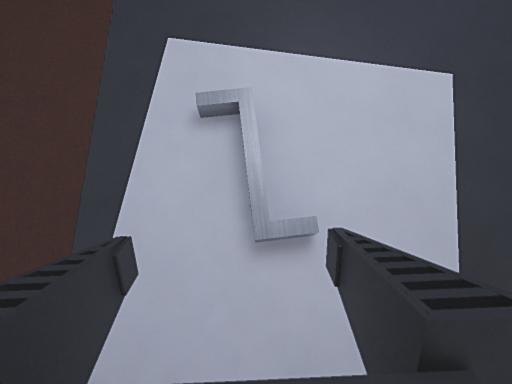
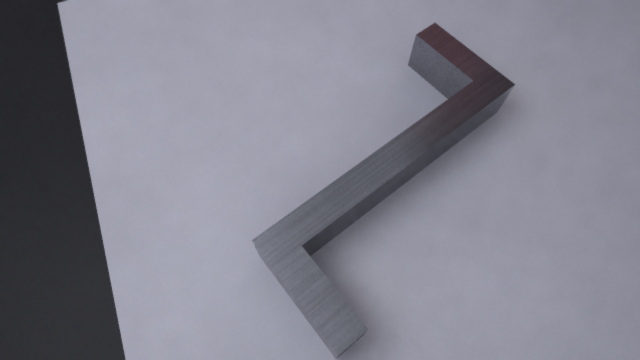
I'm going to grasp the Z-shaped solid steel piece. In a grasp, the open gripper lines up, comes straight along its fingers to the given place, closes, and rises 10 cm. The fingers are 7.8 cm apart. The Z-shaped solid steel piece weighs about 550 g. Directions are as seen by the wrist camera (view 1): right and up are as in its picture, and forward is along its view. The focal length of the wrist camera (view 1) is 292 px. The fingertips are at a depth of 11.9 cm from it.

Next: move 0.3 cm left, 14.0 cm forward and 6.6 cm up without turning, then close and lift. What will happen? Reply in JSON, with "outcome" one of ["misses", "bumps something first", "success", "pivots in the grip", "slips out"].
{"outcome": "success"}
